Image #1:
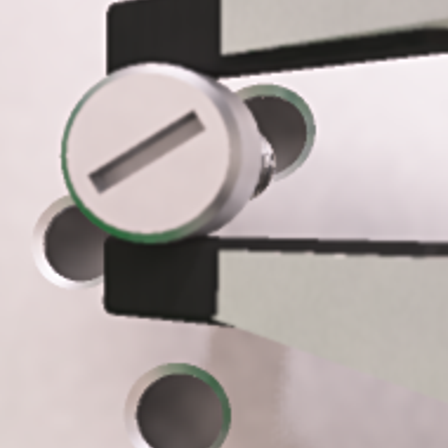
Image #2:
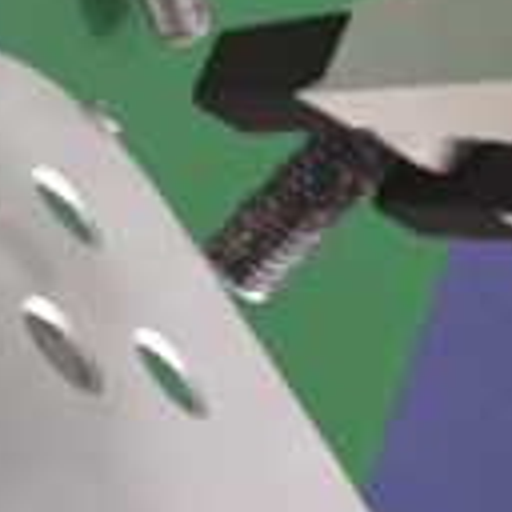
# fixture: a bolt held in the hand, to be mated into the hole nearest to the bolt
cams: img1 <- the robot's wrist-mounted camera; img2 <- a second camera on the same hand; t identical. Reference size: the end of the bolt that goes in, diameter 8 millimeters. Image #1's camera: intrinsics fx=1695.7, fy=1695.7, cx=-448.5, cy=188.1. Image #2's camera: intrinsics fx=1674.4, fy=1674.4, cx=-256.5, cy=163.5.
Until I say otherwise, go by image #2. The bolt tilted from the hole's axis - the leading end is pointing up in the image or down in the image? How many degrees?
8° down

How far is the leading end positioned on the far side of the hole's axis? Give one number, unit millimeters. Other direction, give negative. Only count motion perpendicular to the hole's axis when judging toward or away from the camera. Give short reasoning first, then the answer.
Image #2: leading end at (232, 271), hole at (171, 373)
Image #1: leading end at (234, 164), hole at (260, 134)
Let g be the gap along the axis, d the offset away from image #2's camera, and s the offset downward in image #2
s ≈ -4.4 mm
In image #2 it looks 10.5 mm out along the axis: 0.95 g + 0.3 d = 10.5
In image #1 it looks -0.4 mm out along the axis: 0.35 g + 0.93 d + 0.12 s = -0.4
Solving: g = 12.5 mm, d = -4.6 mm
Final answer: -4.6

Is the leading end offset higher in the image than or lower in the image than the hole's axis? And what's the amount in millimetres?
4.4 mm higher

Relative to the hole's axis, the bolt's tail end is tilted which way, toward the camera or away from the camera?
toward
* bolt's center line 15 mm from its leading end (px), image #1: (190, 158)
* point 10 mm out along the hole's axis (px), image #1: (232, 109)
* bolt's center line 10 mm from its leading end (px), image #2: (302, 198)
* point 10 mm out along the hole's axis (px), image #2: (250, 315)
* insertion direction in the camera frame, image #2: [-0.67, 0.62, 0.41]
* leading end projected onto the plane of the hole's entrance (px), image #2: (131, 347)
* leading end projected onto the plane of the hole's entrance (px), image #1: (268, 192)
